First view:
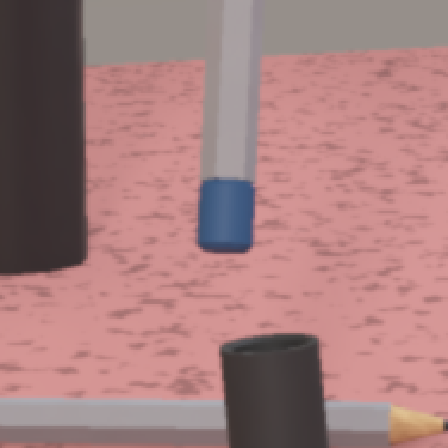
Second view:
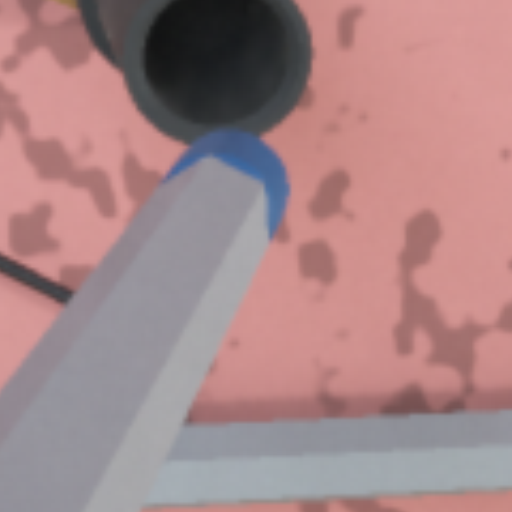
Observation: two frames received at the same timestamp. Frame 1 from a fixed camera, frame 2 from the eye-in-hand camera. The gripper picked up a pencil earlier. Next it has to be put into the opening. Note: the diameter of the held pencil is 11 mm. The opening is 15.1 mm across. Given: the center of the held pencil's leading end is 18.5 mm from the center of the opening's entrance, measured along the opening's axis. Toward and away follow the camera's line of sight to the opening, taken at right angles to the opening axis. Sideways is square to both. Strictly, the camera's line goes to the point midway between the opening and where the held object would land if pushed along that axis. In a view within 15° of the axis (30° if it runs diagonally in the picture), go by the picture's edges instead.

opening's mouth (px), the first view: [269, 343]
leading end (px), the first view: [224, 251]
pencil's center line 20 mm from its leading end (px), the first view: [229, 148]
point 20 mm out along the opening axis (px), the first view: [259, 240]
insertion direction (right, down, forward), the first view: [0.10, 0.98, 0.16]
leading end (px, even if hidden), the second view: [232, 185]
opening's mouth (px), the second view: [217, 58]
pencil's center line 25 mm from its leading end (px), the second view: [194, 245]
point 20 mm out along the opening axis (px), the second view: [251, 121]
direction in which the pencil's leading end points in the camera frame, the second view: [0.26, -0.11, 0.96]
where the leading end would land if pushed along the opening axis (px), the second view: [202, 122]
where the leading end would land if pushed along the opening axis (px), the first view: [233, 345]
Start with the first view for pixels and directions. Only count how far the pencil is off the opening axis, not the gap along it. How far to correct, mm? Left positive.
-6.9 mm
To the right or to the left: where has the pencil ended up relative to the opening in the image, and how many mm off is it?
To the left, 6.9 mm
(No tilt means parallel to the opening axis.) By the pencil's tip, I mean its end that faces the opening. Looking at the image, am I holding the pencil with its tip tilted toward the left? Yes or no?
Yes
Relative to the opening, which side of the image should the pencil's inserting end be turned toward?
Right
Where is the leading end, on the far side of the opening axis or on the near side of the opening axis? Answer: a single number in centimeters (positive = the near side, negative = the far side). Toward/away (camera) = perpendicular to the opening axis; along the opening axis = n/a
-0.13
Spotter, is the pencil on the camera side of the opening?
No
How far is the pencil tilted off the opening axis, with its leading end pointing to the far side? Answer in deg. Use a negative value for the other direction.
-17
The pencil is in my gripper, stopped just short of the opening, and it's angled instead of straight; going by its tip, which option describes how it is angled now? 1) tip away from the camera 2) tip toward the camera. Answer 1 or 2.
2
